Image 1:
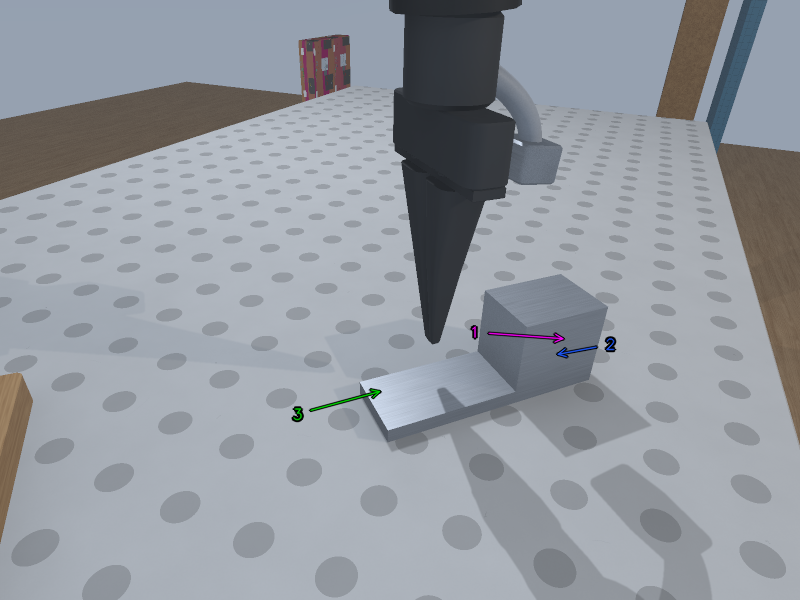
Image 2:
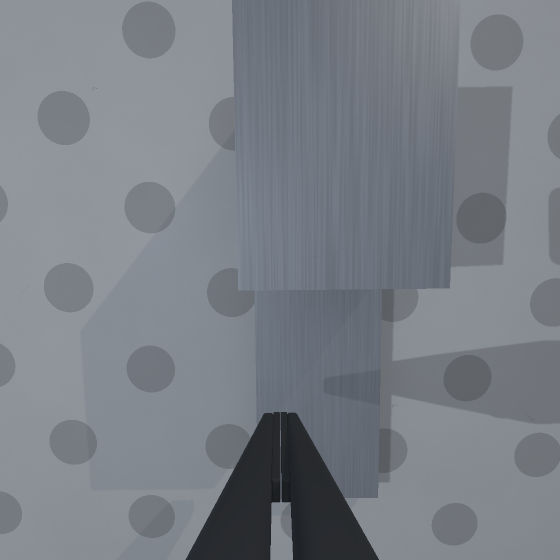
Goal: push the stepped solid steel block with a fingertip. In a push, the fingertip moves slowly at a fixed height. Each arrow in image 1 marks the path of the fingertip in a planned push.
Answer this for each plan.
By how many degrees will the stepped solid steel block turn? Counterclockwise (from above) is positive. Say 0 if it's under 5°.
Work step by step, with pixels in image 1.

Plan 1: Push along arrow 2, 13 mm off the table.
Center of mass: (519, 346)
Path: (596, 347) to (558, 354)
The line of the push goes through the center of mass.
That leaves almost no lever to turn it.
Answer: 0
